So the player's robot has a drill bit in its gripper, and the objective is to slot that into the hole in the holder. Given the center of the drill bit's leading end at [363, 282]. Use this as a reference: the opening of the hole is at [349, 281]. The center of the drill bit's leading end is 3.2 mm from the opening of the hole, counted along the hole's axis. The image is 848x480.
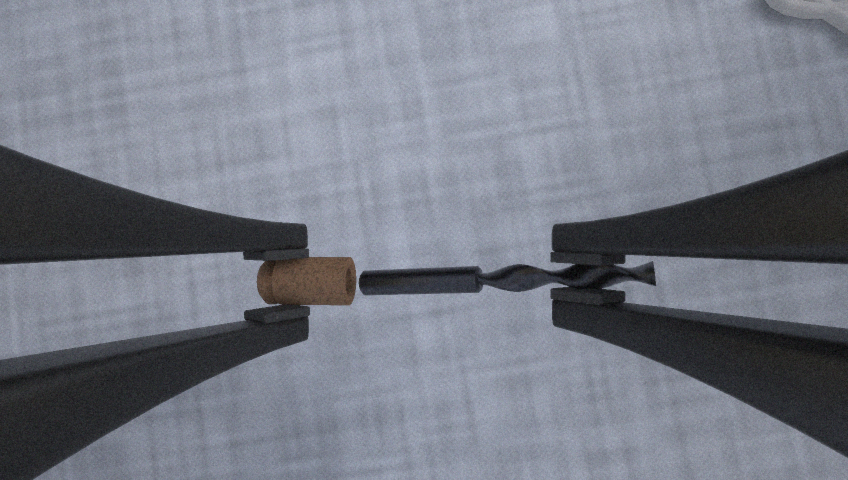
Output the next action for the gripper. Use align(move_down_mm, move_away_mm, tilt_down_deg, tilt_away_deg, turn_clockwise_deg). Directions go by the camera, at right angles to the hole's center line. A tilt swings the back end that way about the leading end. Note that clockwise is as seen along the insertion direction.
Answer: align(-0.5, -1.8, 2, 11, 0)

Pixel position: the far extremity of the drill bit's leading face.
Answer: [367, 282]

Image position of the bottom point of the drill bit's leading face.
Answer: [363, 293]

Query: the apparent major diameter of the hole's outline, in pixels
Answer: 26

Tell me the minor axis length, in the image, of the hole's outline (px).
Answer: 7

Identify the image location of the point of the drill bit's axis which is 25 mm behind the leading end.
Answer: [452, 280]

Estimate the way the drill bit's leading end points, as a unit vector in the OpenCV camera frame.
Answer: [-0.94, 0.06, 0.33]

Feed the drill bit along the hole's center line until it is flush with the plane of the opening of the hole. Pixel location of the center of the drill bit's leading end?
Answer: [351, 282]

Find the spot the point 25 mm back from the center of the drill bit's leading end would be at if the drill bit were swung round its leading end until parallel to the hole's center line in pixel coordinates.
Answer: [455, 283]

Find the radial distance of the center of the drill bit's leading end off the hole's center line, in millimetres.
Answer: 1.8
